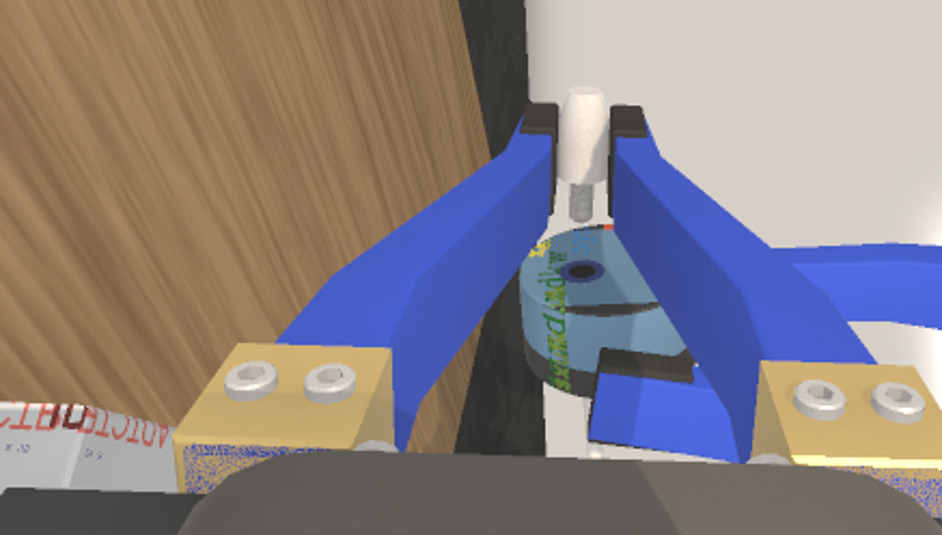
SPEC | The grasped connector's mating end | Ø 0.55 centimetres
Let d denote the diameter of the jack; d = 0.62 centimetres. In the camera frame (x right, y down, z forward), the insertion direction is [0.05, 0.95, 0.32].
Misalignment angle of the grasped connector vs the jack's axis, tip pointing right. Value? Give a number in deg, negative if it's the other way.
-5

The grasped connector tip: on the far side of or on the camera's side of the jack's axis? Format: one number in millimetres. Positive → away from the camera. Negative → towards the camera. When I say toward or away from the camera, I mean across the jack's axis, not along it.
4.7

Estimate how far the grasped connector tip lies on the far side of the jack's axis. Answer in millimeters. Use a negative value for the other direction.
4.7

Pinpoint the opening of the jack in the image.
(582, 271)

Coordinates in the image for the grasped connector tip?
(580, 219)

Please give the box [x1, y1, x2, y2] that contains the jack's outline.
[568, 264, 595, 278]

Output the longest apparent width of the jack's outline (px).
27

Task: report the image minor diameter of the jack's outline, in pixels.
14

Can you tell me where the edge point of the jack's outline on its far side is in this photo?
(581, 264)

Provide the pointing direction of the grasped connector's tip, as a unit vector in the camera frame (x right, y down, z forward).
[-0.03, 0.96, 0.27]

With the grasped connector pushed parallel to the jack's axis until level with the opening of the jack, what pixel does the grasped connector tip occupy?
(583, 261)
